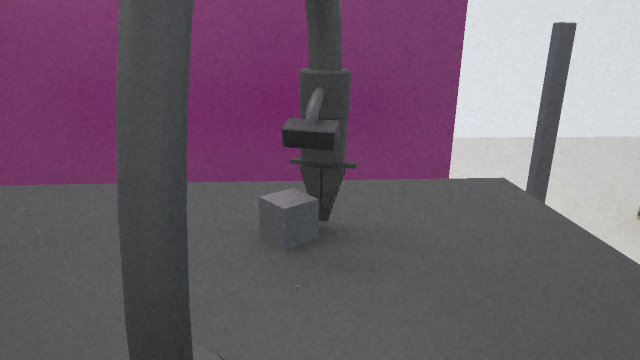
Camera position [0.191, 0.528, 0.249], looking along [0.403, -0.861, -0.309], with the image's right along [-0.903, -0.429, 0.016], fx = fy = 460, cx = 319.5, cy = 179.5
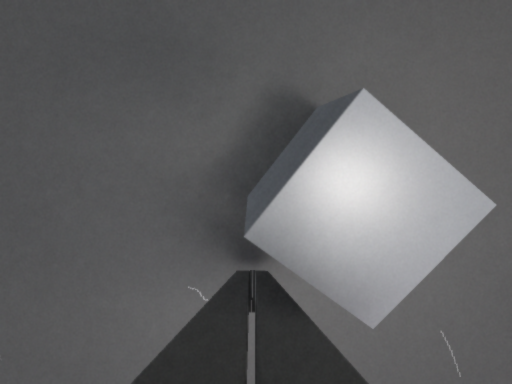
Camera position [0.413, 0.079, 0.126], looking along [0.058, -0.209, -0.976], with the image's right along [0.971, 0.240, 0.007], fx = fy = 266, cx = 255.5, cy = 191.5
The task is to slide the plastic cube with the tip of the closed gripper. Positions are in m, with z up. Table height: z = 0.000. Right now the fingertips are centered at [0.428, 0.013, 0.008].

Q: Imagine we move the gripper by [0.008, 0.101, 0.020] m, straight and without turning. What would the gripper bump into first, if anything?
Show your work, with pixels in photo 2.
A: Path of the gripper's tip: [252, 274] to [345, 45]
Height above the table: 0.008 m to 0.028 m
After 0.012 m, a finger hits the plastic cube at [324, 293].
Answer: The plastic cube

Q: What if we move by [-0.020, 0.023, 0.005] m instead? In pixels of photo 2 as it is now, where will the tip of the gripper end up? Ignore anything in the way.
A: [221, 225]

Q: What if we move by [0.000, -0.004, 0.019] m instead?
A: [249, 307]
